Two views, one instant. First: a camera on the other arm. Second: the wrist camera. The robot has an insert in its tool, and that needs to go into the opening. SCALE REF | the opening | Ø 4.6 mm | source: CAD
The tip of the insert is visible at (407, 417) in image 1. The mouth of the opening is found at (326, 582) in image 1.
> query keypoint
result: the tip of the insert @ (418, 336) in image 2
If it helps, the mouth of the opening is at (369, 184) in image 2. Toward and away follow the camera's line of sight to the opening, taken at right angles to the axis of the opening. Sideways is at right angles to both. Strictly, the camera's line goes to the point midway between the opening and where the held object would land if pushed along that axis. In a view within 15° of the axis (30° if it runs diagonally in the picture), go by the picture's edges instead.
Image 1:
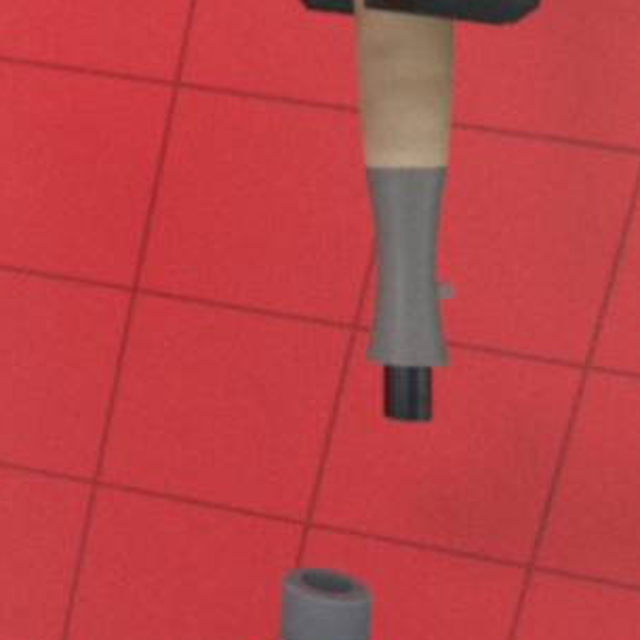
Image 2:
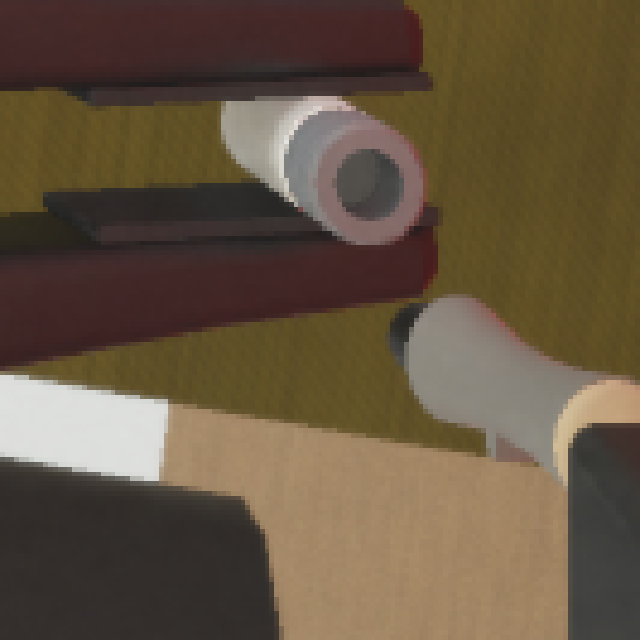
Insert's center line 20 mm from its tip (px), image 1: (405, 202)
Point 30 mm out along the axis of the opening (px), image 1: (341, 278)
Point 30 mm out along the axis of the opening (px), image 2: (535, 291)
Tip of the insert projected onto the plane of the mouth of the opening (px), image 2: (333, 270)
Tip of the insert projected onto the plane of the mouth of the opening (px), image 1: (397, 595)

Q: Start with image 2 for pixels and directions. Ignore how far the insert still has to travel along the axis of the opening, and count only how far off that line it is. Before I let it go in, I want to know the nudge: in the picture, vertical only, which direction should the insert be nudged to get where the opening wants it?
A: Up

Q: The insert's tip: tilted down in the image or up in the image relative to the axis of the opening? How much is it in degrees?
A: 0°

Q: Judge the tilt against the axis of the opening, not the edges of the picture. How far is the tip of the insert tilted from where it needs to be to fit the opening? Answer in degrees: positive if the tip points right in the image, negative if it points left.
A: -6°

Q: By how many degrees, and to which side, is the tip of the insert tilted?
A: 6° to the left

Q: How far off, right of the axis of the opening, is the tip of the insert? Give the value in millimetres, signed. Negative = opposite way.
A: -3

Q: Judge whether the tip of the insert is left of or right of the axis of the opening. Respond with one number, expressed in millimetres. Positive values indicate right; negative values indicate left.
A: -3

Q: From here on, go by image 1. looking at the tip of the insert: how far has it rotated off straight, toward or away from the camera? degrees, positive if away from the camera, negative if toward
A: -5°

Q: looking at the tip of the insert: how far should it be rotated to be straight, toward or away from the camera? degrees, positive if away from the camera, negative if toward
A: +5°
